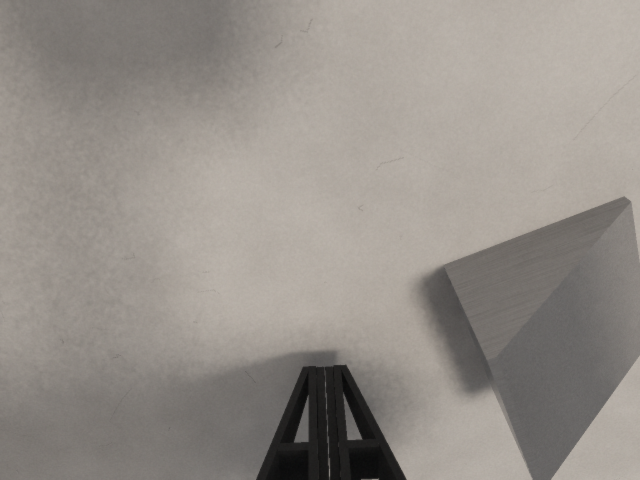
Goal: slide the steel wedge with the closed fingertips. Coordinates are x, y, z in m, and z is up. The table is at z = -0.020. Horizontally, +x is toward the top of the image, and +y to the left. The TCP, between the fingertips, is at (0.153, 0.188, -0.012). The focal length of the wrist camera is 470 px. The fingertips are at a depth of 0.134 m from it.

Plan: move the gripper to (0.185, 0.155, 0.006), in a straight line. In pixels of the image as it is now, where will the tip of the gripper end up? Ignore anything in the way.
(478, 330)

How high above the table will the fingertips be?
0.026 m

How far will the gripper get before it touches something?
About 0.036 m
